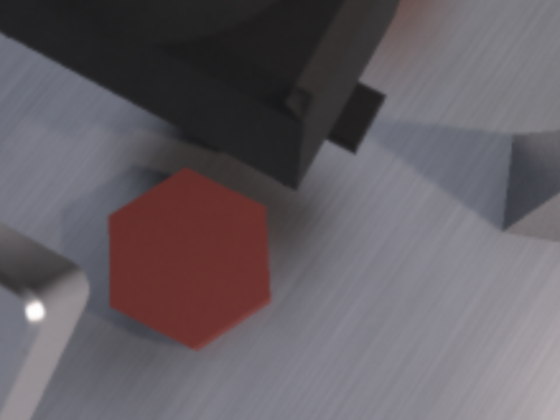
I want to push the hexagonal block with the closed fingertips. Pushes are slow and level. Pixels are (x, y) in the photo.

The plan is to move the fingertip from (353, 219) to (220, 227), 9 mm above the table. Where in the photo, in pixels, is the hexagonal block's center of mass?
(191, 259)

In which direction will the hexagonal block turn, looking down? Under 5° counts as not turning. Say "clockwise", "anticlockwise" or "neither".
anticlockwise
